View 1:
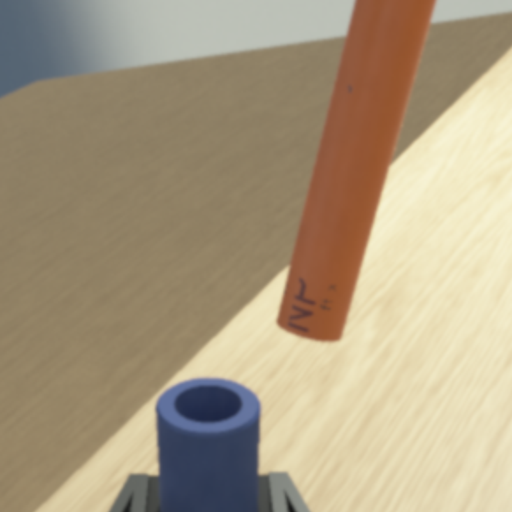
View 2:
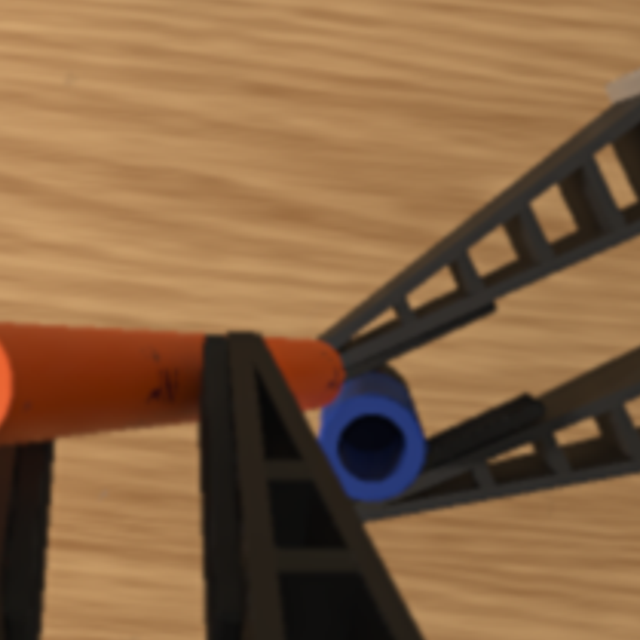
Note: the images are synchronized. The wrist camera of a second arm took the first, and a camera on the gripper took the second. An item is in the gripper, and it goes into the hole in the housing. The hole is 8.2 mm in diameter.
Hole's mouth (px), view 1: [208, 403]
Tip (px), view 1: [308, 329]
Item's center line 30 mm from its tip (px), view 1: [381, 55]
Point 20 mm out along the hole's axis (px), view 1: [206, 246]
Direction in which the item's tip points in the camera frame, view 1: [-0.21, 0.89, 0.39]
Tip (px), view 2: [309, 374]
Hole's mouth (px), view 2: [372, 447]
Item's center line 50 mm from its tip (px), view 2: [138, 379]
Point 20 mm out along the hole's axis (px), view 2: [376, 481]
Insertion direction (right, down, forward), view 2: [0.09, -0.06, 0.99]
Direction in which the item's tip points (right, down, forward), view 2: [0.34, 0.05, 0.94]
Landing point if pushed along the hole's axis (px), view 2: [310, 365]
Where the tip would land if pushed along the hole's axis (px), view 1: [304, 391]
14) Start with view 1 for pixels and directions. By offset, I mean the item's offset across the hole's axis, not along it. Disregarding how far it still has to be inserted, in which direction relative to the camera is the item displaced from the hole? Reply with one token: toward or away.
away
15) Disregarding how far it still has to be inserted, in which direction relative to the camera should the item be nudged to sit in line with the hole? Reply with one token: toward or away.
toward
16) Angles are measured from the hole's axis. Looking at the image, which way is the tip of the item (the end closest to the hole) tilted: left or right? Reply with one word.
left
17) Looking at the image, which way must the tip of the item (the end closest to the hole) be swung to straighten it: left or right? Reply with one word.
right
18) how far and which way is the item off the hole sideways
12 mm right
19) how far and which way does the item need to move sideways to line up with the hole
12 mm left
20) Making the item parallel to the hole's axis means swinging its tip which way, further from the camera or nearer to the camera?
Further
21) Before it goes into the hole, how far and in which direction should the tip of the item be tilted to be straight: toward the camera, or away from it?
11° away from the camera
